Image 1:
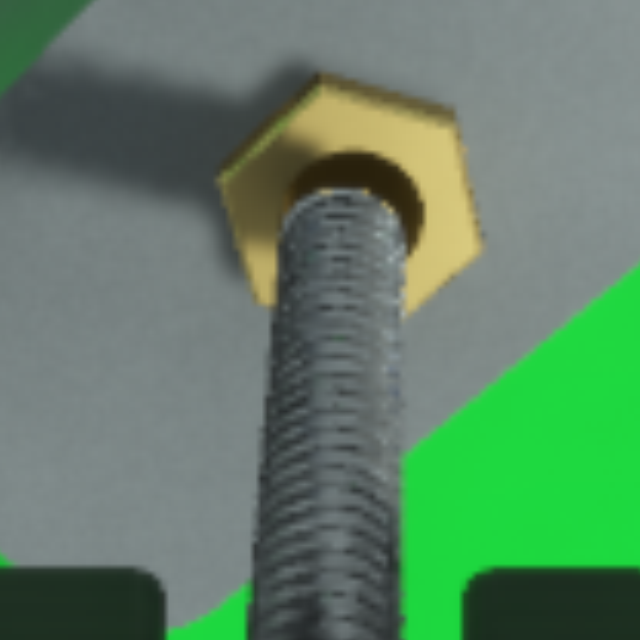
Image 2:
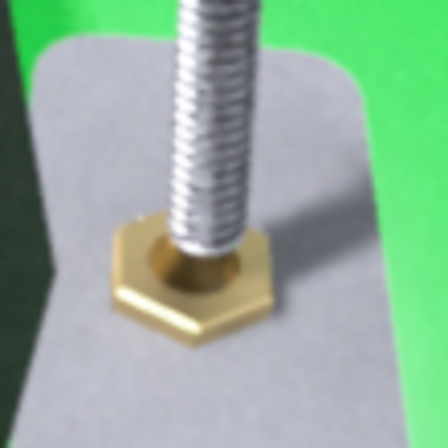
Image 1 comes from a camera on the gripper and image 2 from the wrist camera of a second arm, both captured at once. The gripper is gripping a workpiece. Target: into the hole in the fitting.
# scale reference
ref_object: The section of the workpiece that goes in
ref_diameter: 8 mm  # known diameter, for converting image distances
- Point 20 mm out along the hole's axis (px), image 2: (223, 114)
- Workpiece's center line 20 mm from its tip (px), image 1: (333, 432)
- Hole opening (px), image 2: (194, 261)
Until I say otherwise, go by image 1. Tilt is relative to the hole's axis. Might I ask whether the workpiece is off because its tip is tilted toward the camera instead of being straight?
Yes
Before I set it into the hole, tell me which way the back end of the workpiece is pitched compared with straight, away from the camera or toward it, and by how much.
Away from the camera by 8.3°
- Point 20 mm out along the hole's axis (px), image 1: (358, 358)
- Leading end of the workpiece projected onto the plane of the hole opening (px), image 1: (341, 214)
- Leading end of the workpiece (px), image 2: (206, 231)
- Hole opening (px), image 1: (352, 218)
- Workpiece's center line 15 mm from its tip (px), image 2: (214, 107)
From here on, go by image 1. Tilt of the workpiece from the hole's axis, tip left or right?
Right
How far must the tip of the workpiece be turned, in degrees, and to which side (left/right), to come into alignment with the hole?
2.3 degrees, left
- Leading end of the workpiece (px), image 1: (342, 239)
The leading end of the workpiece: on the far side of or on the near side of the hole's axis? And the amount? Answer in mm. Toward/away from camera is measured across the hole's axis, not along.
Near side, 0.3 mm
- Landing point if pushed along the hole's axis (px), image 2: (201, 258)
